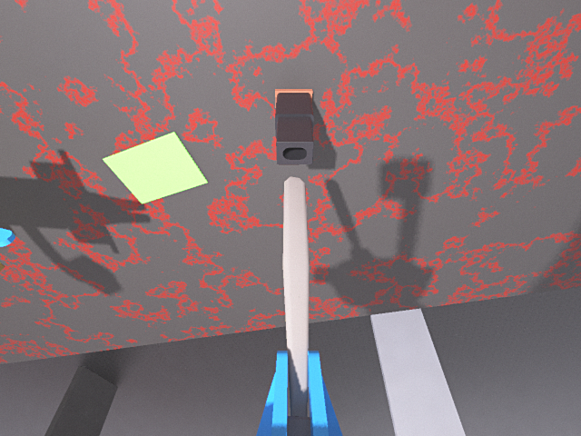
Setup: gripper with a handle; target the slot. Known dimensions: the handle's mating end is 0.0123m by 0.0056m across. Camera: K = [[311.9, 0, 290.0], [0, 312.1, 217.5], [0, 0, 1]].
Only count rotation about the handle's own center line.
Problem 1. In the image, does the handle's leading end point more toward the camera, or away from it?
away
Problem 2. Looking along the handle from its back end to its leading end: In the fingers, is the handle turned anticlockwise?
no
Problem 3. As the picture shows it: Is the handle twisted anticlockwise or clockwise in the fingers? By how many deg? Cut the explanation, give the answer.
clockwise, 13 degrees
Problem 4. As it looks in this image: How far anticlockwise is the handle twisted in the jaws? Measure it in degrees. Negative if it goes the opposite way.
-13
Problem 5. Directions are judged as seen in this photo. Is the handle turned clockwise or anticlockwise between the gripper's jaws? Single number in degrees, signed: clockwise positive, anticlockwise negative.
+13
